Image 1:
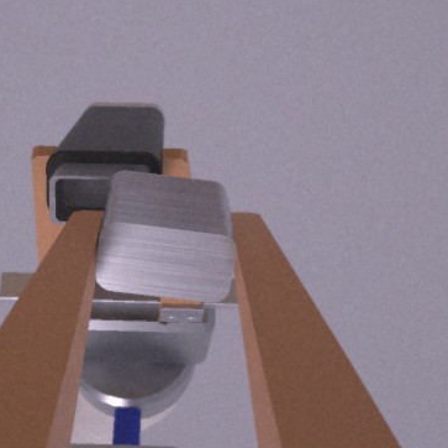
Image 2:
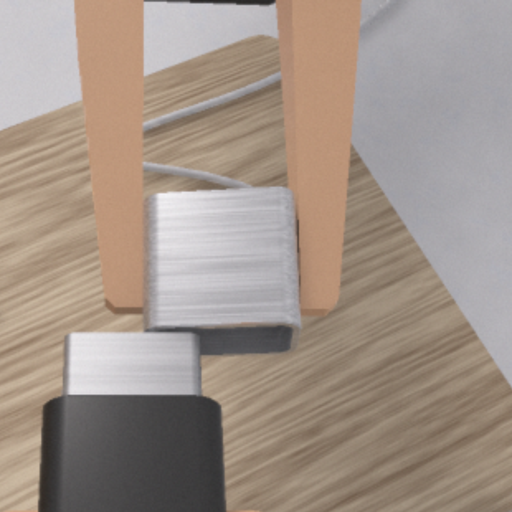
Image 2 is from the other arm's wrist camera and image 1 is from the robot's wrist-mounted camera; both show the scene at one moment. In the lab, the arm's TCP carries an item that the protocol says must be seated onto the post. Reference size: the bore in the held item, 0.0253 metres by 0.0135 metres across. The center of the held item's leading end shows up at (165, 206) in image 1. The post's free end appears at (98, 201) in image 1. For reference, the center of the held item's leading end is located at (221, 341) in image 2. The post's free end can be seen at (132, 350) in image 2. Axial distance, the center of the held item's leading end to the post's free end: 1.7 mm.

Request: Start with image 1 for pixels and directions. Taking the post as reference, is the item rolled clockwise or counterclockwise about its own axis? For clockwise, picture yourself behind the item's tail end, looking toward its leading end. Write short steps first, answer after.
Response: Across its leading end, its midline runs from (107, 199) to (223, 213)
Matched to the post, that would run from (107, 204) to (224, 207)
So it's rolled about 6° clockwise
Answer: clockwise
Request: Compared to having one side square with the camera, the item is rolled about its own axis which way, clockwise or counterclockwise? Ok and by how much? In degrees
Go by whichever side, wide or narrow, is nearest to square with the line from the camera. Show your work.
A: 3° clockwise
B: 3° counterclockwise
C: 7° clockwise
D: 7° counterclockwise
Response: Across its leading end, its midline runs from (107, 199) to (223, 213)
Square to the camera, that would run from (107, 205) to (224, 206)
So it's rolled about 7° clockwise
Answer: C
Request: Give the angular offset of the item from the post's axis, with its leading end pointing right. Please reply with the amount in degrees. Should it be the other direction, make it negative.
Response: -2
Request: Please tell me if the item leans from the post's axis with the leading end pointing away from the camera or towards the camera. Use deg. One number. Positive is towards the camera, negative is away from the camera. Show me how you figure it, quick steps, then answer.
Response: Leading end at (165, 206)
20 mm back along its center line: (165, 248)
If it were straight, that would be at (165, 233)
The difference has a component of 15.1 px away from the camera
At about 4.48 px/mm, that's 15.1 / 4.48 = 3.4 mm
Its tail end leans asin(3.4 / 20) = 10° that way, so its leading end points towards the camera
Answer: 10
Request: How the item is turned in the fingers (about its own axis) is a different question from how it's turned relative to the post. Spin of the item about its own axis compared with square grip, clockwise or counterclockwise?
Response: clockwise
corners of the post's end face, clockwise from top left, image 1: (48, 175), (148, 177), (148, 226), (49, 224)
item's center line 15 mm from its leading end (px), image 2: (219, 266)
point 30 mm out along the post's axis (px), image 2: (132, 218)
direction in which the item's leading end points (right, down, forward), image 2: [0.00, 0.97, -0.25]
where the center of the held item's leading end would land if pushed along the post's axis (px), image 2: (222, 349)
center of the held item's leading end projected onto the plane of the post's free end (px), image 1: (165, 204)
